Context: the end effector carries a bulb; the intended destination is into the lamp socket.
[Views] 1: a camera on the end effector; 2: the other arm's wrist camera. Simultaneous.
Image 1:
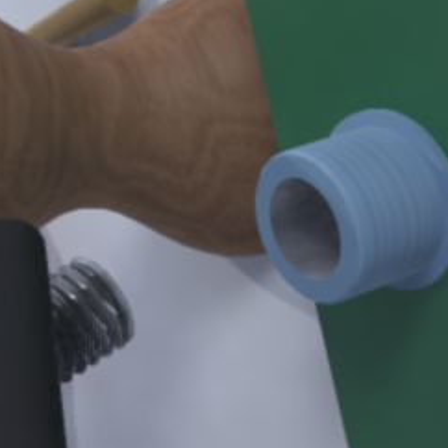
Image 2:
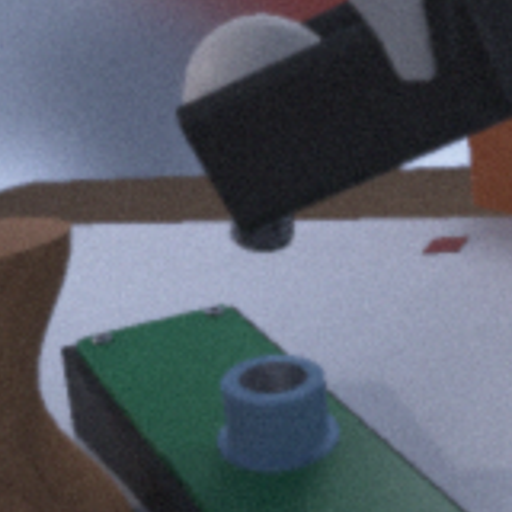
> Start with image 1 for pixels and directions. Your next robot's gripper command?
Tilt the bulb's rear end 12° up in the image, pivoting on its leading end. Then guide it straight in.
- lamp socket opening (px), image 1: [303, 228]
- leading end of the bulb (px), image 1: [104, 298]
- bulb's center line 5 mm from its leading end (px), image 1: [70, 320]
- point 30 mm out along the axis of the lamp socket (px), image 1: [98, 299]
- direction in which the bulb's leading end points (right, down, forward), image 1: [0.82, -0.48, 0.32]
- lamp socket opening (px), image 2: [273, 377]
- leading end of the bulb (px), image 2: [261, 237]
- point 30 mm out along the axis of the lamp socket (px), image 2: [260, 234]
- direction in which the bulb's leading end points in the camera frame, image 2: [-0.16, 0.79, 0.59]
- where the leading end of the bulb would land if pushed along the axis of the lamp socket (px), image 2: [274, 377]
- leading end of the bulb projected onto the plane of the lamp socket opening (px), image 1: [305, 229]
